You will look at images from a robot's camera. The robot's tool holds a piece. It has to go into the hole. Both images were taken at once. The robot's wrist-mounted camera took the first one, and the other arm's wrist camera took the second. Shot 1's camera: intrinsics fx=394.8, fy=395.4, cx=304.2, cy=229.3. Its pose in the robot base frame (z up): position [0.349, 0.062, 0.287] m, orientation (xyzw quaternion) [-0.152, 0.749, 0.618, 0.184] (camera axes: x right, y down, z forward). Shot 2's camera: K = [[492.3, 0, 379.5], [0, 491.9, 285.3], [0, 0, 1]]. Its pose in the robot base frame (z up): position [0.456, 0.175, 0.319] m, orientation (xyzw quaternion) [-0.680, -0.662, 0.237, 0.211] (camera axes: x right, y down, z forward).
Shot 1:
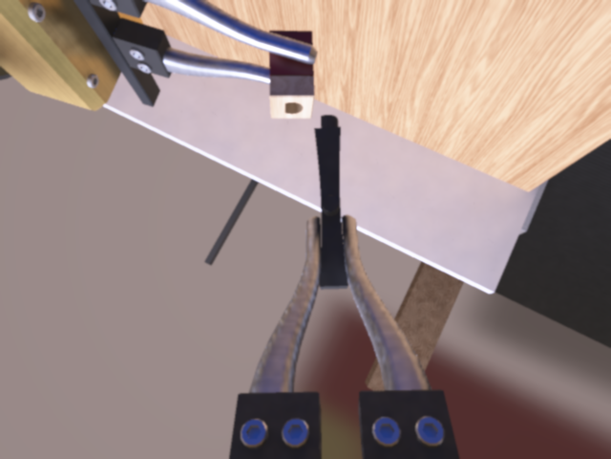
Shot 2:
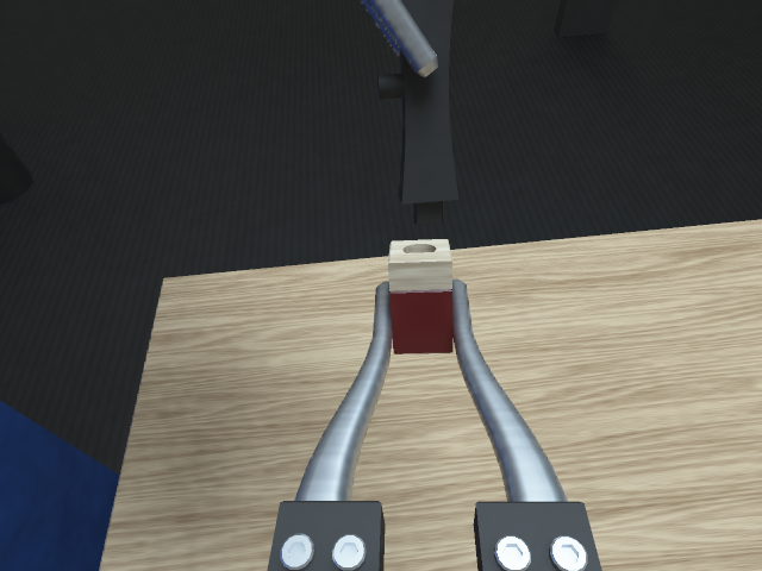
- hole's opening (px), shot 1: [291, 108]
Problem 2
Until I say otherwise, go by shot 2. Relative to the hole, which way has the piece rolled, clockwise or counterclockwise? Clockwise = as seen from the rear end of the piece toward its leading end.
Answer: counterclockwise
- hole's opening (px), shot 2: [419, 249]
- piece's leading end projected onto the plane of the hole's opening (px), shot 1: [326, 112]
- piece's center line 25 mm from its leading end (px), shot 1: [330, 191]
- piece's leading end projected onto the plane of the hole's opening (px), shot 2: [428, 232]
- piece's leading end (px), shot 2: [428, 222]
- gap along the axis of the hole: 3 mm
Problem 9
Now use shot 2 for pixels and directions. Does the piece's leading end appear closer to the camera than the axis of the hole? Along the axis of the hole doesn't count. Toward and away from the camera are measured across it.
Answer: no
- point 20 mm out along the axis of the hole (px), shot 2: [416, 160]
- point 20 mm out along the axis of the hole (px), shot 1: [293, 166]
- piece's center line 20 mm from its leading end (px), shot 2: [426, 139]
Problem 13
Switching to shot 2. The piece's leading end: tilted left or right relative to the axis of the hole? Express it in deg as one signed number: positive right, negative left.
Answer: 0
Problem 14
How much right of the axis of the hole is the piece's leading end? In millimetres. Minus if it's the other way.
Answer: 2
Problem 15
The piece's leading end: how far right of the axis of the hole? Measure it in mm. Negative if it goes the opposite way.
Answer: 2
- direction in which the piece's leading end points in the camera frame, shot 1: [-0.03, -0.98, 0.21]
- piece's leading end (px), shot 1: [327, 119]
